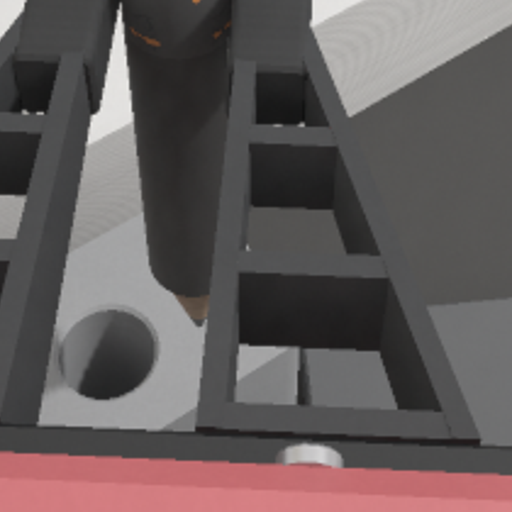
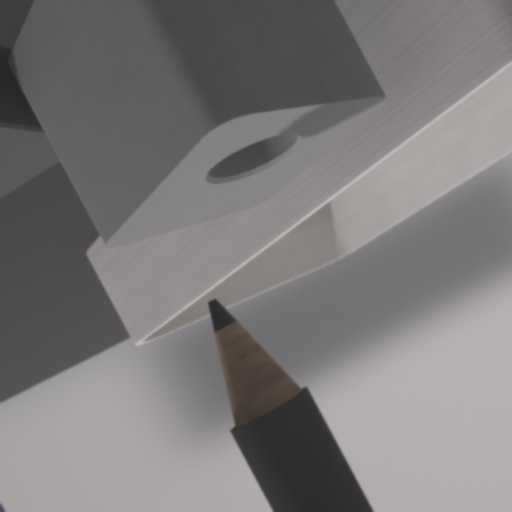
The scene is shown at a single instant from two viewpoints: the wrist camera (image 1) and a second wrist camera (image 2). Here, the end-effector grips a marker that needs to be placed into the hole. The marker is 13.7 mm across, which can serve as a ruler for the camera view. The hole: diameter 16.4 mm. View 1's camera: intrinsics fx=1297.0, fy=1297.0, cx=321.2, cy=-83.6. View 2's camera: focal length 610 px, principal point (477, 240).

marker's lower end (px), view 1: (199, 323)
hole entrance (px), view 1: (106, 351)
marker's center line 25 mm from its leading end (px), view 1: (194, 238)
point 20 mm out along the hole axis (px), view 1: (96, 291)
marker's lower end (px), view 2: (211, 300)
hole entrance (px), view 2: (256, 159)
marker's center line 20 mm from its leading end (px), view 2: (268, 405)
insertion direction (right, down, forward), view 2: [-0.47, -0.88, 0.00]
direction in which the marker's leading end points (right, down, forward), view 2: [-0.47, -0.88, 0.00]
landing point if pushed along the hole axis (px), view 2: (159, 203)
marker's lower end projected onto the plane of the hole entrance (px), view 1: (202, 377)
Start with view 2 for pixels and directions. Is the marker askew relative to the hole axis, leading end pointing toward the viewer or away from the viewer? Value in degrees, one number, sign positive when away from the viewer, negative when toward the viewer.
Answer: 0
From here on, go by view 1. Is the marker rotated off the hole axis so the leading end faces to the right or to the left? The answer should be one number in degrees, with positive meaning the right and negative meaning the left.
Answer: 0
